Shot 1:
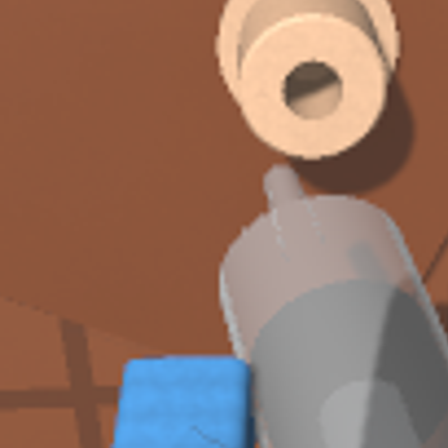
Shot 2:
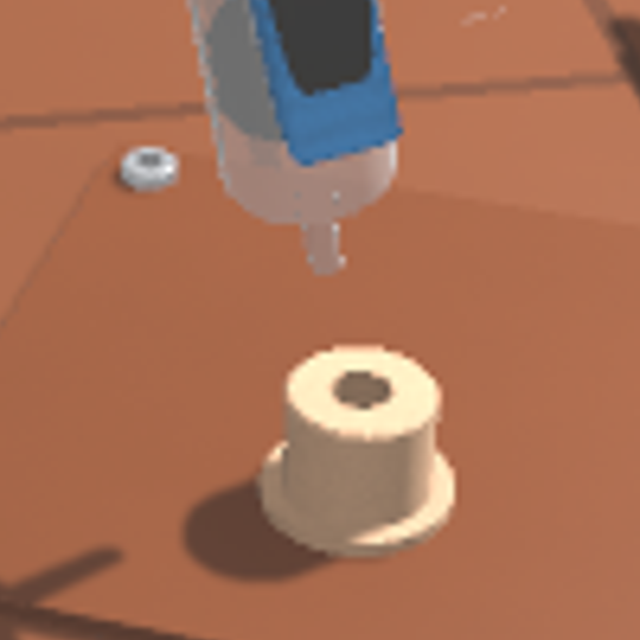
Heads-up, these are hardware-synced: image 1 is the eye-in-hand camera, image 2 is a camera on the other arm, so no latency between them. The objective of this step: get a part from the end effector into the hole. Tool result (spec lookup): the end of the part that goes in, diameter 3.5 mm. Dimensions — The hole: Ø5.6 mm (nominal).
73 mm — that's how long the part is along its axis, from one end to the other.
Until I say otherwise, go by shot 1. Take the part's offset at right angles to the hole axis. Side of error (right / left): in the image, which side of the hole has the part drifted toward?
Left
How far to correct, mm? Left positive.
-3.5 mm
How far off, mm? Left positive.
3.5 mm
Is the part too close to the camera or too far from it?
Too far
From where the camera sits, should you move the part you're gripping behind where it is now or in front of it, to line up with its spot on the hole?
In front
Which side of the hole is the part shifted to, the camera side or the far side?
The far side, 2.8 mm.
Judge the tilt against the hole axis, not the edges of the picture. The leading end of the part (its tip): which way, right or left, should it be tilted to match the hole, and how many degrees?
Right, 10°
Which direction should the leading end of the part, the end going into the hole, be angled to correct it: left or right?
right
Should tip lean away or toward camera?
away
